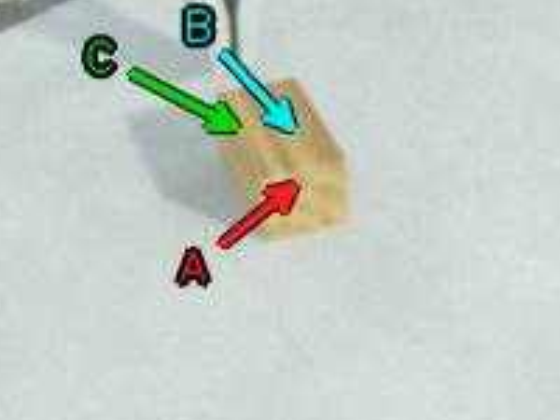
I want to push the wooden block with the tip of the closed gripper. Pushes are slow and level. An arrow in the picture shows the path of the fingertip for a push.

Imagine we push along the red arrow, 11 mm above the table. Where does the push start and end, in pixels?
From (223, 243) to (293, 187)

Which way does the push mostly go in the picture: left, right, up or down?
right

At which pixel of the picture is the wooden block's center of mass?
(280, 157)

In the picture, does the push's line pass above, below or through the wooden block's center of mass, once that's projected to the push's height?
Below it

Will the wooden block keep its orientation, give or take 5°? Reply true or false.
false
